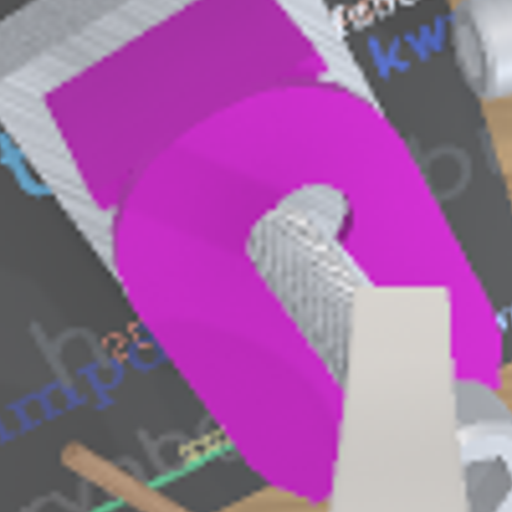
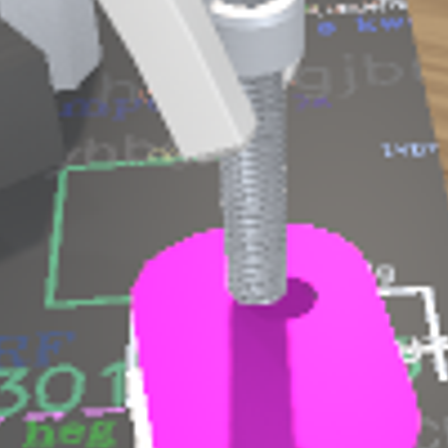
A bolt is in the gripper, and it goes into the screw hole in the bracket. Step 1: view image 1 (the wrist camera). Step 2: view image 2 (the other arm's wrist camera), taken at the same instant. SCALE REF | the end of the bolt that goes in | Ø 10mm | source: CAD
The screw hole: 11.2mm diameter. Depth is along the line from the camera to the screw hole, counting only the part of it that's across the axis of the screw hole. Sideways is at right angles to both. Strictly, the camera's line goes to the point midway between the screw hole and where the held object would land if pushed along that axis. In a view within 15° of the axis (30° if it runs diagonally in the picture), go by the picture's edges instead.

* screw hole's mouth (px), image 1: (310, 225)
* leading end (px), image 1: (284, 239)
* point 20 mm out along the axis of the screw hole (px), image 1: (366, 307)
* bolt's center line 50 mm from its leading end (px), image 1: (462, 473)
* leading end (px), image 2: (257, 286)
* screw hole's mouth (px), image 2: (283, 298)
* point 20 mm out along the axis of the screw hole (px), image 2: (274, 197)
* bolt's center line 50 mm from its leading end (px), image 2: (247, 12)
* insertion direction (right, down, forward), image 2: [0.03, 0.76, 0.65]
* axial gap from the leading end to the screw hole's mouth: 1.9 mm
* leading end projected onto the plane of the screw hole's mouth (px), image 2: (258, 295)
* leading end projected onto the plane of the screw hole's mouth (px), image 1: (279, 231)
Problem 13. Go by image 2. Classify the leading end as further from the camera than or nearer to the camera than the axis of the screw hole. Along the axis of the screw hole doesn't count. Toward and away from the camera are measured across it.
further
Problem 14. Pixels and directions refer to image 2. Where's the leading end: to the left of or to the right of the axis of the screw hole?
left
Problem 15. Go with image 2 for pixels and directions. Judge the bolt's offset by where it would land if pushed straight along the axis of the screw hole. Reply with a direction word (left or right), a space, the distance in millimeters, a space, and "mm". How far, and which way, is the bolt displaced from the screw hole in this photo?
left 3.9 mm
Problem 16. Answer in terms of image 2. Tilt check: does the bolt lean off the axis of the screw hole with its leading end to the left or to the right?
left
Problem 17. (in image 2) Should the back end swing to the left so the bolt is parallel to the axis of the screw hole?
yes
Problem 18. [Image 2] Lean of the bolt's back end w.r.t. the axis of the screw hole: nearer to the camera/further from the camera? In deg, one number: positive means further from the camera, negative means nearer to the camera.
-1.1
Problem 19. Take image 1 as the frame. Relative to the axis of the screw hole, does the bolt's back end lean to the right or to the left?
right
